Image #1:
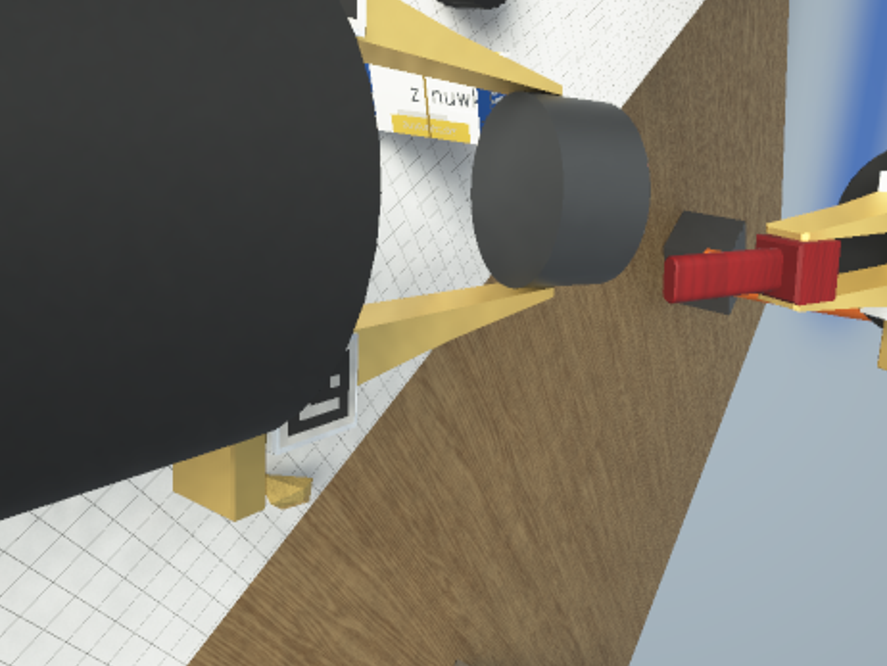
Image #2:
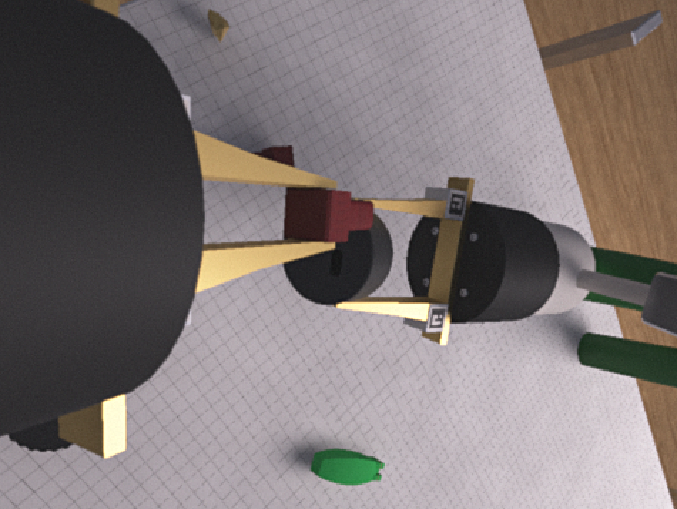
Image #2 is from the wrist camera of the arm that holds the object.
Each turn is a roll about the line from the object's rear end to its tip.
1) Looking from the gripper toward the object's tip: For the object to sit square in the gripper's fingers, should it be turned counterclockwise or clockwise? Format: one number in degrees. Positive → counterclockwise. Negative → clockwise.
3
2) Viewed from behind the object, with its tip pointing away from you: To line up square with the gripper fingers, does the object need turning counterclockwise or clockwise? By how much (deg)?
counterclockwise, 3°
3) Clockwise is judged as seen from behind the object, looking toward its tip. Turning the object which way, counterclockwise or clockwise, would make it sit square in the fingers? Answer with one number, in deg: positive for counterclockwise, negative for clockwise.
3
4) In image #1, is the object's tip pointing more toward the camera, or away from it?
toward
